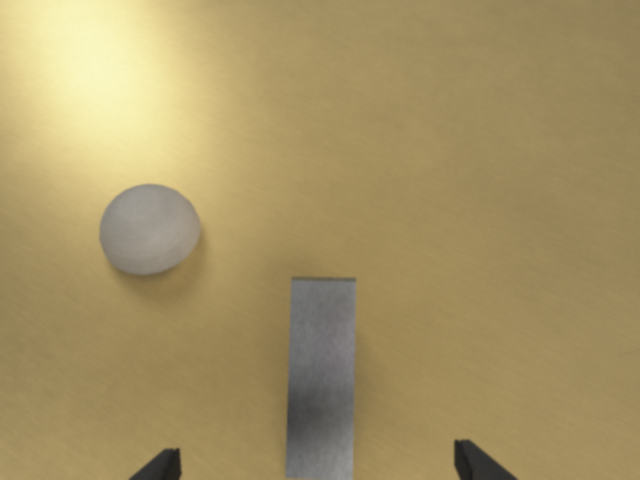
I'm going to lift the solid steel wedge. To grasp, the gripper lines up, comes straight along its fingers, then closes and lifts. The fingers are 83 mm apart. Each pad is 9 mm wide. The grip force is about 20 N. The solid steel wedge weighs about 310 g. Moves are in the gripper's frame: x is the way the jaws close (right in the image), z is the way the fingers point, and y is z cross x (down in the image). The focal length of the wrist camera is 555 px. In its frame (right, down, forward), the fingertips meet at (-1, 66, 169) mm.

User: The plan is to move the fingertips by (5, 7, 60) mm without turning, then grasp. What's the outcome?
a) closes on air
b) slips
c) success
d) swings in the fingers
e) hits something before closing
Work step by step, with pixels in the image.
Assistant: Open fingertips: (230, 395) and (431, 389)
Their height above the table: 9 mm
Way in: clear.
The fingers overlap it by 13 mm from their tips.
Width at the pads: 25 mm
Once gripped, the pads press on it head-on.
Weight: about 310 g
Center of mass: (322, 360)
The pads can hold that.
Answer: c

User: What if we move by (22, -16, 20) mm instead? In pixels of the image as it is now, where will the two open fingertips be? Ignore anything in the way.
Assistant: (258, 381) and (506, 373)
